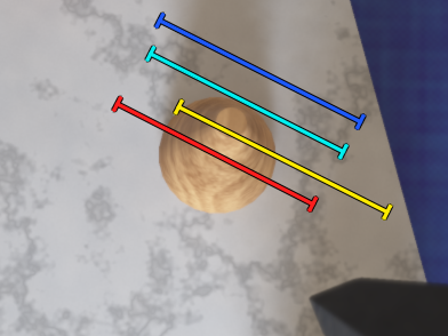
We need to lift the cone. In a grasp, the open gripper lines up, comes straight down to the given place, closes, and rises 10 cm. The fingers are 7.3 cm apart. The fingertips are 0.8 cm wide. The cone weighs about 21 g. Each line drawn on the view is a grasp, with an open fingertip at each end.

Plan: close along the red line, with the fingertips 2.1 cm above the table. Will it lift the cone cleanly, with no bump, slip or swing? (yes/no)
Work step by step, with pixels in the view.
Open fingertips: (117, 103) and (312, 204)
Way in: clear.
The fingers overlap it by 3.6 cm from their tips.
Width at the pads: 2.9 cm
Once gripped, the pads press on it about 15° from head-on.
Weight: about 21 g
Center of mass: (220, 146), 0.4 cm horizontally from the middle of where it's gripped
The pads can hold that.
Answer: yes
